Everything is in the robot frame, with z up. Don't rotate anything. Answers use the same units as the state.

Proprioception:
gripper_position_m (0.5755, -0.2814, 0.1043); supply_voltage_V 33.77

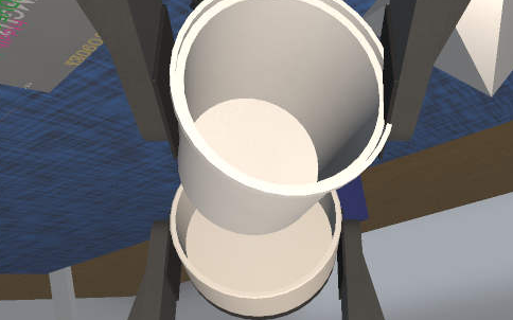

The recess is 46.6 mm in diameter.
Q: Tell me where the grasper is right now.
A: (0.5755, -0.2814, 0.1043)
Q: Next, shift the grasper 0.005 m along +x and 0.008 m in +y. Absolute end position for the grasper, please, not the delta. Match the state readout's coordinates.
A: (0.5805, -0.2734, 0.1043)
